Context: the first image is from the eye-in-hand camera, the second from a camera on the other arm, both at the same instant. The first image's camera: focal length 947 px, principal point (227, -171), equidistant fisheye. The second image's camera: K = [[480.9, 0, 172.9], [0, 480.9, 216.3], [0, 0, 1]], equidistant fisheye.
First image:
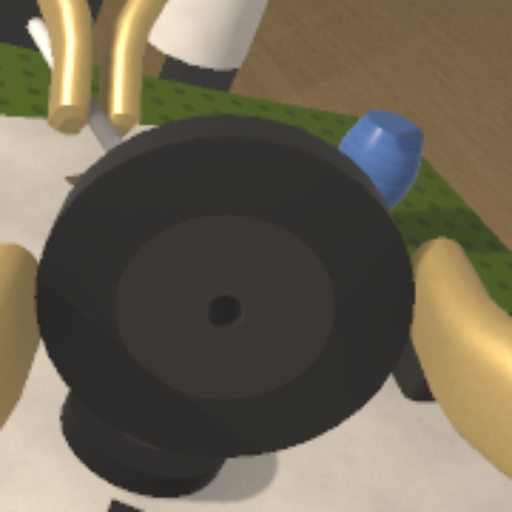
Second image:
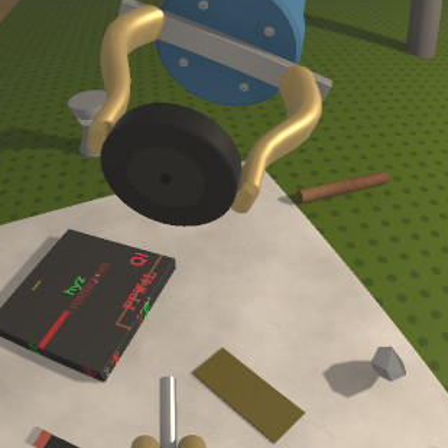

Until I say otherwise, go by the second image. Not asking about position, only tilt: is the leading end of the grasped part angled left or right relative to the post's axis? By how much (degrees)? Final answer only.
left, 17 deg
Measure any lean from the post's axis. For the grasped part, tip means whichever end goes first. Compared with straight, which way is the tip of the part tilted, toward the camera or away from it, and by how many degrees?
Toward the camera, 5°
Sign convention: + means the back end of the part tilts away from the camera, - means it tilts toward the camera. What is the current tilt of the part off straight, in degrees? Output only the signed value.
+5
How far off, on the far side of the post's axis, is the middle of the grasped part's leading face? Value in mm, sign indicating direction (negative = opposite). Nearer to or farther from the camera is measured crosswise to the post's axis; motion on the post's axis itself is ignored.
-2.7
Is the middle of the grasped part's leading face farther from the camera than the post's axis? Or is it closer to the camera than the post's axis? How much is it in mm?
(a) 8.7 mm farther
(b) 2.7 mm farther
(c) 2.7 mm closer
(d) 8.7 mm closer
c
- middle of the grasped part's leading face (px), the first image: (224, 277)
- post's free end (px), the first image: (115, 147)
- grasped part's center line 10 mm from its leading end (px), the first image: (225, 311)
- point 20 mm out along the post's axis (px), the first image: (137, 179)
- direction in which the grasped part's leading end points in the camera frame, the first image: [-0.01, 0.00, 1.00]
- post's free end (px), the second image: (168, 378)
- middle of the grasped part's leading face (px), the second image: (165, 179)
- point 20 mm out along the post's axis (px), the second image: (167, 313)
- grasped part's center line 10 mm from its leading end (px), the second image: (173, 160)
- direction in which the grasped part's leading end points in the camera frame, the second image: [-0.28, 0.72, -0.63]
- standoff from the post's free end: 69.2 mm
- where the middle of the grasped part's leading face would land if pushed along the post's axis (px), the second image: (166, 376)
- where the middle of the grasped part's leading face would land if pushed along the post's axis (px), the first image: (119, 135)
